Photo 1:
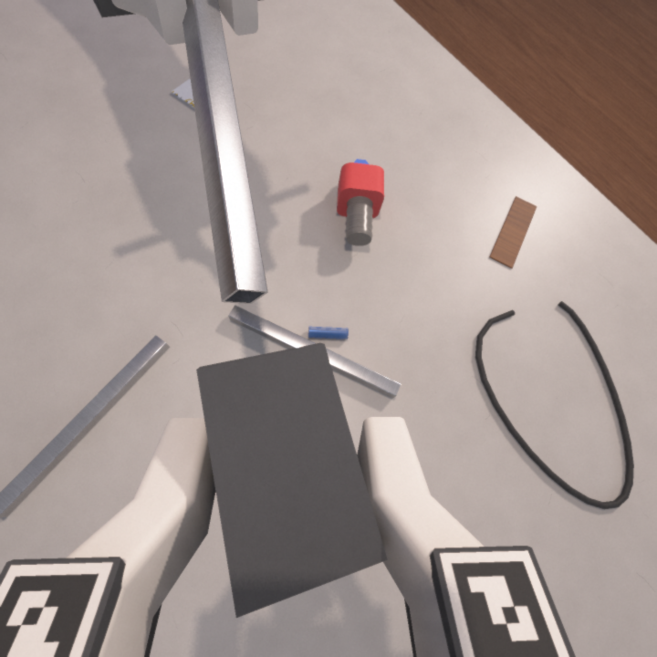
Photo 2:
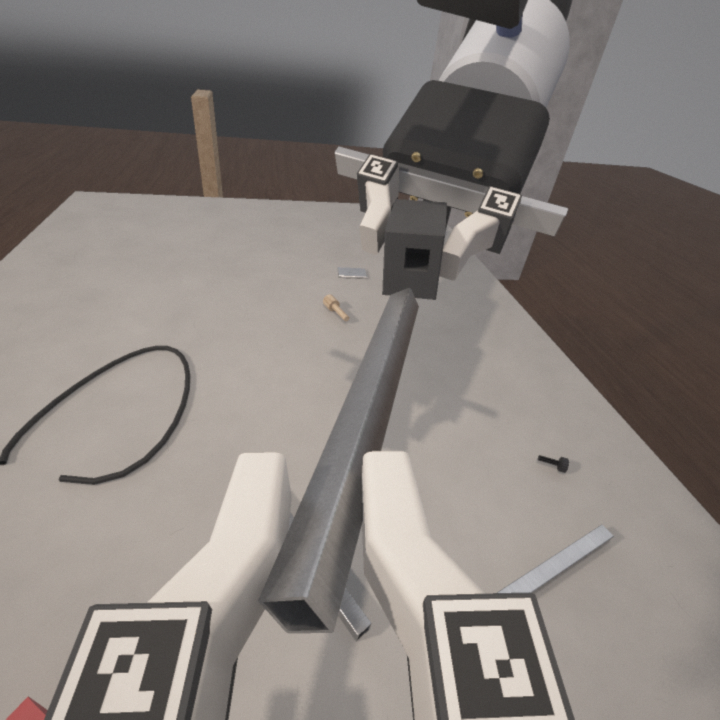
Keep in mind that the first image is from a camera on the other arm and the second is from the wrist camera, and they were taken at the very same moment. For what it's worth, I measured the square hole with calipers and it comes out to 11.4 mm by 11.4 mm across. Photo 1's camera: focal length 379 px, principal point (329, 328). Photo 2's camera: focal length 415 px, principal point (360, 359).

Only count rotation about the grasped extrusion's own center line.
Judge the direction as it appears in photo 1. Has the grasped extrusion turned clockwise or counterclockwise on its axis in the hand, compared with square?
clockwise
